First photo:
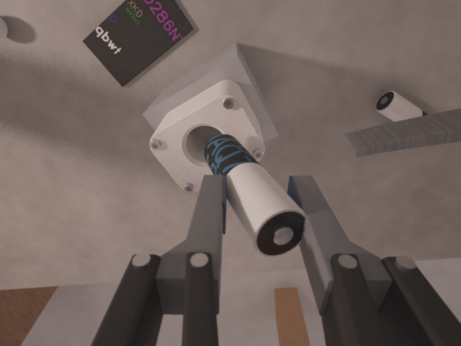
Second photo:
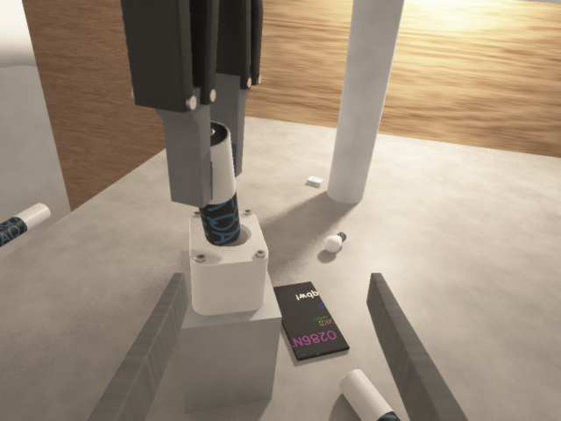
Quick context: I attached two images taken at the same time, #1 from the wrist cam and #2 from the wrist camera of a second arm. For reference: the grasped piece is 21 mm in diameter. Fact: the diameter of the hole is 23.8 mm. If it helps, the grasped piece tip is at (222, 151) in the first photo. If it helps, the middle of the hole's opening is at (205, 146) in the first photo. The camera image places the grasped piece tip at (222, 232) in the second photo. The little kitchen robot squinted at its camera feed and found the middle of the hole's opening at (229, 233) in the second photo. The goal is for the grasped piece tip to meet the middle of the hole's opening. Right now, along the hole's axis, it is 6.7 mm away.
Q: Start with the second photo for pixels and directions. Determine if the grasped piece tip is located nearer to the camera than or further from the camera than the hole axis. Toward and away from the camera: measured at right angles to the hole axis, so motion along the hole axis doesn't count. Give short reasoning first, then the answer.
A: The second photo: tip at (222, 232), hole at (229, 233)
The first photo: tip at (222, 151), hole at (205, 146)
Let g be the gap along the axis, d the offset away from the second photo's camera, and s the offset to the right in the second photo
s ≈ -3.9 mm
In the second photo it looks 0.7 mm out along the axis: 0.83 g + 0.55 d + 0.01 s = 0.7
In the first photo it looks 9.4 mm across the axis (right is positive): -0.8 d - 0.59 s = 9.4
Solving: g = 6.8 mm, d = -8.9 mm
=> Nearer

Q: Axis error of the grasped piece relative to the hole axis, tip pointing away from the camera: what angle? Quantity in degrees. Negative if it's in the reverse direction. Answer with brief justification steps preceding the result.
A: If it were straight, the grasped piece would be seen about 57° from end-on
It's seen about 39° from end-on
Its tail end leans 57 - 39 = 18° nearer to the camera, so its tip points further from the camera
=> 18

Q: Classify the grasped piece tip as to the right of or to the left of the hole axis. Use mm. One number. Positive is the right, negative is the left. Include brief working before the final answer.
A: Tip at (222, 232), hole at (229, 233)
Gap along the axis ≈ 6.7 mm
Pushed straight in, it lands at (222, 241)
Its miss has a component of 6.4 px to the left
Scale that way ≈ 1.64 px/mm
Offset = 6.4 / 1.64 = 3.9 mm
=> -3.9

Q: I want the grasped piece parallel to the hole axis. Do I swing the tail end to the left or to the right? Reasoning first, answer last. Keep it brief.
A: Tip at (222, 232)
30 mm back along its center line: (216, 197)
If it were straight, that would be at (223, 186)
The difference has a component of 6.1 px to the left
At about 1.87 px/mm, that's 6.1 / 1.87 = 3.3 mm
Its tail end leans asin(3.3 / 30) = 6° that way, so its tip points to the right
=> Right

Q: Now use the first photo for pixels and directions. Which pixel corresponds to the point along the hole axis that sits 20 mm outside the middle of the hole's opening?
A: (202, 163)

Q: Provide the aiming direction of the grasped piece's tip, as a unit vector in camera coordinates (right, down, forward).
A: [-0.32, -0.47, 0.83]

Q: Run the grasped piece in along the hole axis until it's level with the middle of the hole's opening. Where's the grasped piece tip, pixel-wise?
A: (222, 146)
